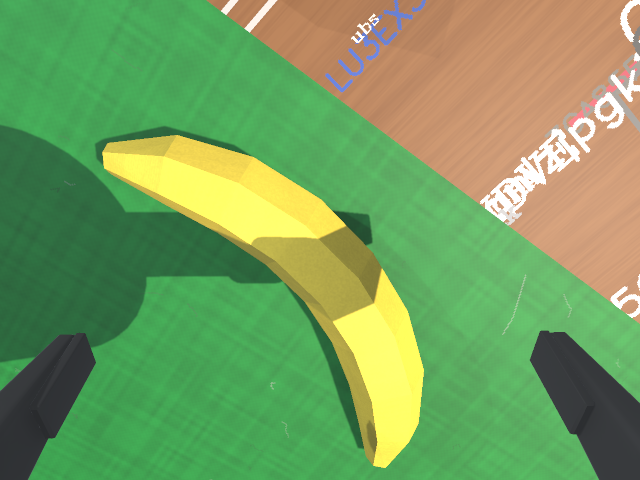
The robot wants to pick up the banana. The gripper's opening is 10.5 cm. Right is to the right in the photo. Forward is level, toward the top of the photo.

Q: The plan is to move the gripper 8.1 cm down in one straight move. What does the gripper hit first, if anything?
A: The table

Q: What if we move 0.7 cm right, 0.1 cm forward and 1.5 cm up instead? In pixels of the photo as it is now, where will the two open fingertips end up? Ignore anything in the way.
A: (92, 379) and (601, 376)
